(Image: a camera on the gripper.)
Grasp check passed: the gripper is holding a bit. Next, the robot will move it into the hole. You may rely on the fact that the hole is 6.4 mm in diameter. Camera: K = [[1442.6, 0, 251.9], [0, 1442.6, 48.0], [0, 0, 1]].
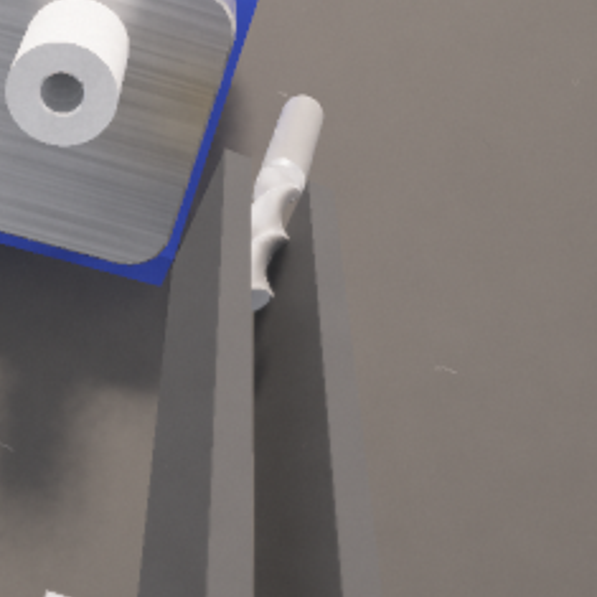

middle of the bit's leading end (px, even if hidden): (303, 114)
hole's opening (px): (61, 94)
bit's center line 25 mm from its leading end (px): (283, 173)
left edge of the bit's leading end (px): (286, 111)
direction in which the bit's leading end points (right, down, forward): [0.13, -0.26, 0.96]
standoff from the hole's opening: 5 mm
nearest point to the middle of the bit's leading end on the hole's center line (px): (57, 107)
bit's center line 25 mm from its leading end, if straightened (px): (309, 191)
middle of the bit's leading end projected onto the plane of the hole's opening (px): (301, 101)
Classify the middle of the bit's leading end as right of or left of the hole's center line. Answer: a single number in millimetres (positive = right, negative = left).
+35
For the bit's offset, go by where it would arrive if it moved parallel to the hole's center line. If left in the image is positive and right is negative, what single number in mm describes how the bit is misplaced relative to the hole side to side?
-35 mm
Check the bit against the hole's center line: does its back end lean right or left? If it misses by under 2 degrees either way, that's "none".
left
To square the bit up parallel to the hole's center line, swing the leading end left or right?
left
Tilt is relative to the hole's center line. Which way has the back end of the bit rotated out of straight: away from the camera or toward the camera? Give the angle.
Toward the camera, 4°
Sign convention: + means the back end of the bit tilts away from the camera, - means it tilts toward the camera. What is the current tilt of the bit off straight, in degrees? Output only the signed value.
-4
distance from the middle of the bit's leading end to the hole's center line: 35 mm
